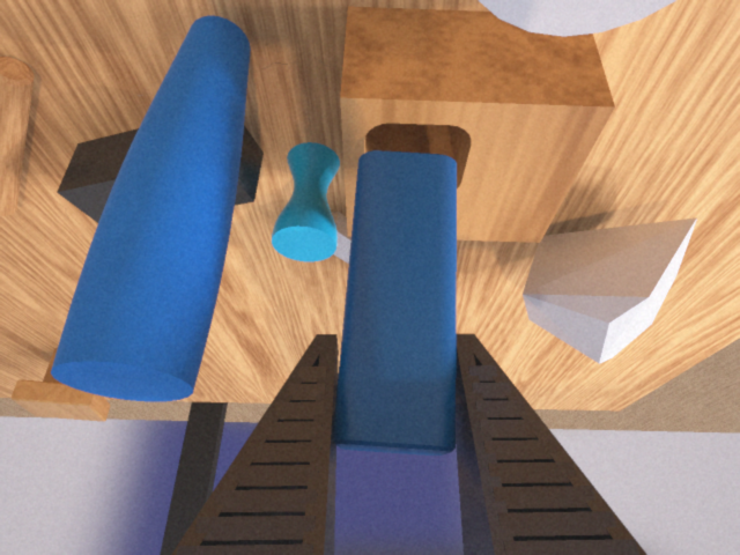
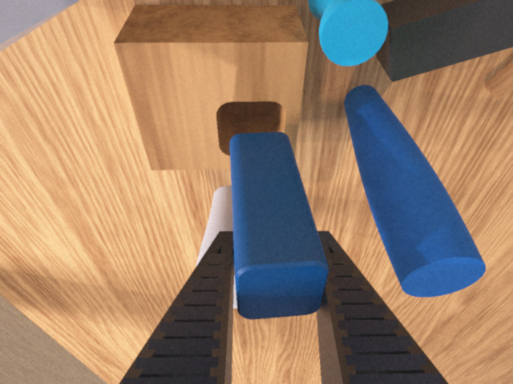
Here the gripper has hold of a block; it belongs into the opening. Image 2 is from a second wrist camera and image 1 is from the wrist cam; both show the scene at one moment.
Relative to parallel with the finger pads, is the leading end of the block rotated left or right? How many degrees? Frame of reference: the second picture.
4 degrees left

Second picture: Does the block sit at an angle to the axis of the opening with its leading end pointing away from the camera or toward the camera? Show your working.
Leading end at x=259, y=157
50 mm back along its center line: x=274, y=251
If it were straight, that would be at x=267, y=265
The difference has a component of 11.9 px toward the camera
At about 1.82 px/mm, that's 11.9 / 1.82 = 6.5 mm
Its back end leans asin(6.5 / 50) = 7° that way, so its leading end points away from the camera
Answer: away

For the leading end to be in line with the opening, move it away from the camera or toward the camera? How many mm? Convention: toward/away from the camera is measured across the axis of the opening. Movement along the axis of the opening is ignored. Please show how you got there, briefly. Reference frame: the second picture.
The second picture: leading end at x=259, y=157, opening at x=251, y=130
The first picture: leading end at x=405, y=178, opening at x=415, y=163
Let g be the gap along the axis, d the offset away from the second picture's camera, and s the offset to the right in the second picture
s ≈ 2.7 mm
In the second picture it looks 10.7 mm out along the axis: 0.6 g + 0.8 d - 0.01 s = 10.7
In the first picture it looks 3.7 mm out along the axis: 0.74 g - 0.68 d - 0.03 s = 3.7
Solving: g = 10.3 mm, d = 5.7 mm
Answer: 5.7 mm toward

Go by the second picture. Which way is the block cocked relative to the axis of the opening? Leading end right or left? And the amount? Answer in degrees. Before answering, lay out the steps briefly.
Leading end at x=259, y=157
50 mm back along its center line: x=274, y=251
If it were straight, that would be at x=267, y=265
The difference has a component of 7.7 px right
At about 3.37 px/mm, that's 7.7 / 3.37 = 2.3 mm
Its back end leans asin(2.3 / 50) = 3° that way, so its leading end points left
Answer: 3 degrees left
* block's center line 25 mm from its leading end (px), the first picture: x=401, y=270
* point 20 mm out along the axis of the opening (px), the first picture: x=416, y=223
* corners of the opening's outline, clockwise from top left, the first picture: x=364, y=122, x=476, y=126, x=457, y=197, x=364, y=194
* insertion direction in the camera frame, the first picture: [0.02, -0.87, 0.49]
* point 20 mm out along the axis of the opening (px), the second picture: x=252, y=163
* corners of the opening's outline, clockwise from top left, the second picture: x=214, y=101, x=287, y=101, x=282, y=155, x=219, y=156
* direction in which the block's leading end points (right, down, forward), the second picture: [-0.09, -0.63, 0.77]
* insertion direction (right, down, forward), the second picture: [-0.05, -0.73, 0.68]
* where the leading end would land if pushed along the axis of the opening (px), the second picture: x=258, y=141
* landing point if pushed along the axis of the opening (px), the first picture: x=405, y=148

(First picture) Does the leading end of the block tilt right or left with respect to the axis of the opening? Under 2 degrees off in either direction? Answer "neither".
right

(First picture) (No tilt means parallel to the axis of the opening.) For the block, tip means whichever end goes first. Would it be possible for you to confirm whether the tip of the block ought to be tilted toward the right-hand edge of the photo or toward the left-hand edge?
It ought to be tilted toward the left-hand edge.
